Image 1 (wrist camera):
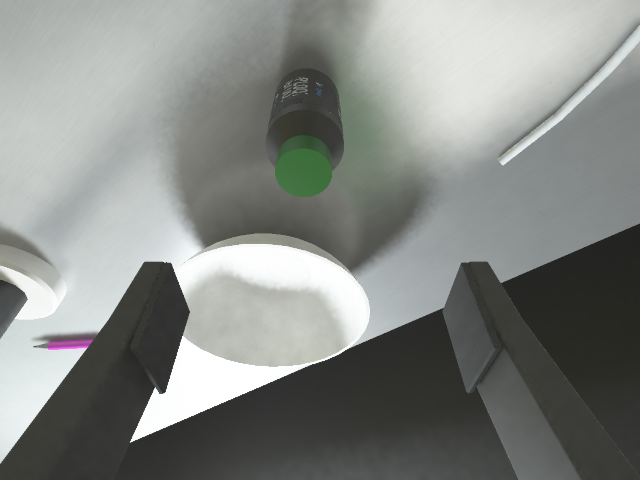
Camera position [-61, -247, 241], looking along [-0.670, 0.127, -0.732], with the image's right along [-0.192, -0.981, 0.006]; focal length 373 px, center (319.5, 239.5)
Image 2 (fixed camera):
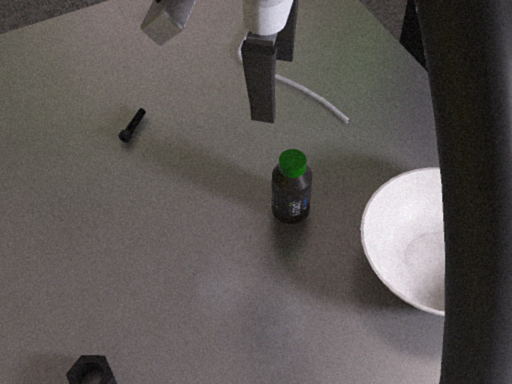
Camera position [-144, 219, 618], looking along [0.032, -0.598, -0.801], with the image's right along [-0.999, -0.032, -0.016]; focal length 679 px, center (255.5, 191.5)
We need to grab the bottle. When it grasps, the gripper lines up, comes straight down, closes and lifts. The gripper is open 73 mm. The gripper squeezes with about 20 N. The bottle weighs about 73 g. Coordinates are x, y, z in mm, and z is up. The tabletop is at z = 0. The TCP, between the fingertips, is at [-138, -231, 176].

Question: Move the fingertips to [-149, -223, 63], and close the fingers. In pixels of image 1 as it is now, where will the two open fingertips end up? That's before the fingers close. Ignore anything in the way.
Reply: [234, 133] and [376, 133]

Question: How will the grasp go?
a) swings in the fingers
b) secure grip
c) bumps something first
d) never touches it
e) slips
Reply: b

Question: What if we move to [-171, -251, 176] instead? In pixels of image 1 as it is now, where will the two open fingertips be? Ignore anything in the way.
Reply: [285, 344] and [510, 343]

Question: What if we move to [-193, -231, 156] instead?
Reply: [253, 335] and [432, 335]
